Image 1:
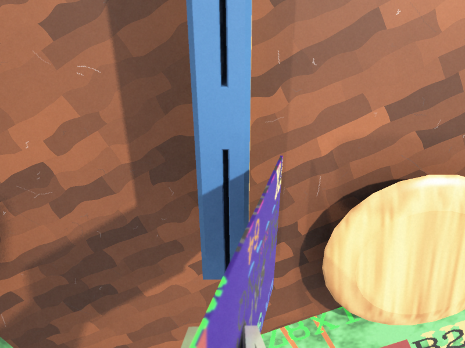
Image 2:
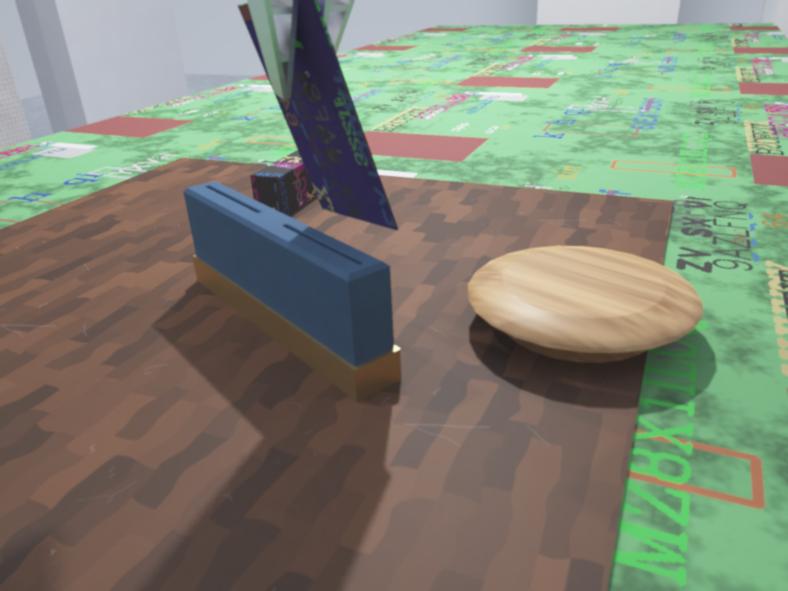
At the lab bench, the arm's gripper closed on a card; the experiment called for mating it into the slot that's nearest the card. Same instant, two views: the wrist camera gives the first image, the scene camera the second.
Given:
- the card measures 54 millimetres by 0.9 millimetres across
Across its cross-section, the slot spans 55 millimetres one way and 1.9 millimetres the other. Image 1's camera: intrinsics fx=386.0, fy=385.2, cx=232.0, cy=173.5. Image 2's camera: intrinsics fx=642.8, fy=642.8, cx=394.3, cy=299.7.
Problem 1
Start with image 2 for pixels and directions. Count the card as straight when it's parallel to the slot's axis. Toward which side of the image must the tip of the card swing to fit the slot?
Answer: Left

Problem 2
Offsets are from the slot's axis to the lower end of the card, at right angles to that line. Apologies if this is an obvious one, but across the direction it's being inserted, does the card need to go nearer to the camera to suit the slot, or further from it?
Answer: nearer

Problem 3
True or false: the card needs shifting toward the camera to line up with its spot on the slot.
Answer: True

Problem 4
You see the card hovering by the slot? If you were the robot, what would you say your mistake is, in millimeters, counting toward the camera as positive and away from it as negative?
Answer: -10 mm

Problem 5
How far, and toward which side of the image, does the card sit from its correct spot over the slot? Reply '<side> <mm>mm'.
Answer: right 16mm

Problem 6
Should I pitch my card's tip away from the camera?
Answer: No.

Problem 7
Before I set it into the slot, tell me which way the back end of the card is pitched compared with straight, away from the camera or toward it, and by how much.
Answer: Toward the camera by 3°

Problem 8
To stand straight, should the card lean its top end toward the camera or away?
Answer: away
